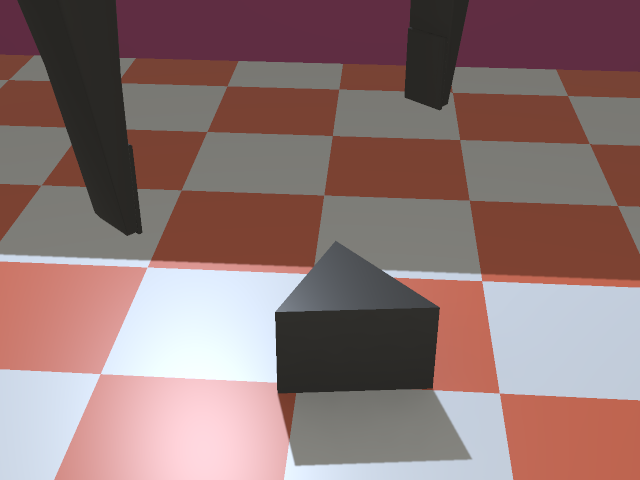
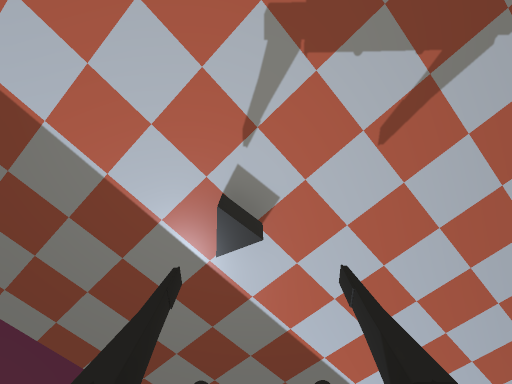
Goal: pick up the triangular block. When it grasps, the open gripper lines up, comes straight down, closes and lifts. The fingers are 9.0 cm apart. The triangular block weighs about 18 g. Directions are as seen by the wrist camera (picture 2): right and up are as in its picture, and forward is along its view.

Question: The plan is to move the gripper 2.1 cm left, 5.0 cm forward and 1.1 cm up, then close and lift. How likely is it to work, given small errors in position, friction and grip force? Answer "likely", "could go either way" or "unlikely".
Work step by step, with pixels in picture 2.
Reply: Open fingertips: [173, 239] and [290, 237]
Their height above the table: 2.2 cm
Way in: clear.
The fingers overlap it by 0.5 cm from their tips.
Width at the pads: 3.6 cm
Once gripped, the pads press on it head-on.
Weight: about 18 g
Center of mass: [233, 226], 0.7 cm horizontally from the middle of where it's gripped
The pads can hold that.
Answer: likely

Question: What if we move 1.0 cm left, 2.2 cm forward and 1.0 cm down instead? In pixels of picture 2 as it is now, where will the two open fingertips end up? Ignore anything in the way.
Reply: [176, 279] and [313, 277]

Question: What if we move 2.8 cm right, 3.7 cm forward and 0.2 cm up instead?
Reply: [235, 255] and [361, 253]

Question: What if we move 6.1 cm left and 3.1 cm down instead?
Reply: [73, 330] and [231, 329]

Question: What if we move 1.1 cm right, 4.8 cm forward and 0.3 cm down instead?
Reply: [214, 257] and [332, 256]

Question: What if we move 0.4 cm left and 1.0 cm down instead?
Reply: [174, 292] and [332, 290]

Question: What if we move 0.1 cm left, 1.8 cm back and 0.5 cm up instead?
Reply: [167, 276] and [349, 275]

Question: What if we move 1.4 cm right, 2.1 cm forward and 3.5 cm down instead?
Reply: [212, 318] and [350, 317]
